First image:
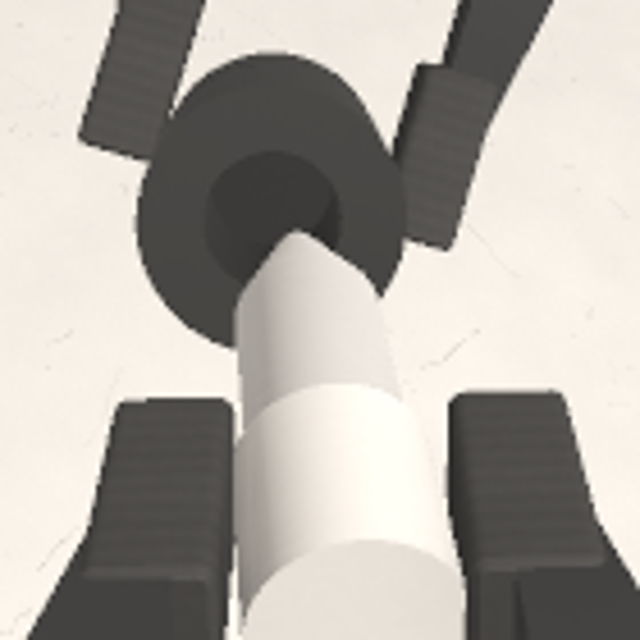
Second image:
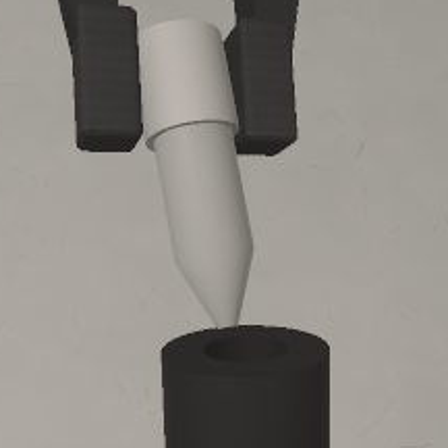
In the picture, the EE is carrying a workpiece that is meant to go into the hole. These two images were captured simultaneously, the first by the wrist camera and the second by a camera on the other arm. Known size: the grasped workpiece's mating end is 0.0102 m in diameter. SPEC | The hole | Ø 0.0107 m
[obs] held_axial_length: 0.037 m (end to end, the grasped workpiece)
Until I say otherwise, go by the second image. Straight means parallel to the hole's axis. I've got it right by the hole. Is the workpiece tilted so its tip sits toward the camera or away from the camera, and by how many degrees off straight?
Tip toward the camera, 18°
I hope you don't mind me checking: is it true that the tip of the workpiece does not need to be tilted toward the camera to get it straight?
Yes
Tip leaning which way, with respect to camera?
Toward the camera.
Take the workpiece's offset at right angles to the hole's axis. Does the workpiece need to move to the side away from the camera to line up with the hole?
No
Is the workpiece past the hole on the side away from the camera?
Yes
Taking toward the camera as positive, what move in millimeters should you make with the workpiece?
0.9 mm
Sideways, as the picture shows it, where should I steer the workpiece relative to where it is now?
Further right
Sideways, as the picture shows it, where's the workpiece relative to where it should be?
Too far left
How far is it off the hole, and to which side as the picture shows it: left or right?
2.2 mm to the left
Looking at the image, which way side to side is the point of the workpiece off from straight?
Right
